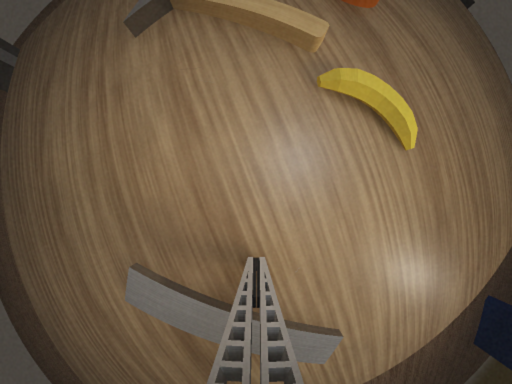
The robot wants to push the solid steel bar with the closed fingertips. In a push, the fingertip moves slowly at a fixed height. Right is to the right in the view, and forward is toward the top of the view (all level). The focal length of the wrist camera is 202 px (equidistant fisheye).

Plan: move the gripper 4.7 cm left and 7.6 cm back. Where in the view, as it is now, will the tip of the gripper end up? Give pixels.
(205, 334)

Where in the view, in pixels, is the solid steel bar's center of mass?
(232, 327)

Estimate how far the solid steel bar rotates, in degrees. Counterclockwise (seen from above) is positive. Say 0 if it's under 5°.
26
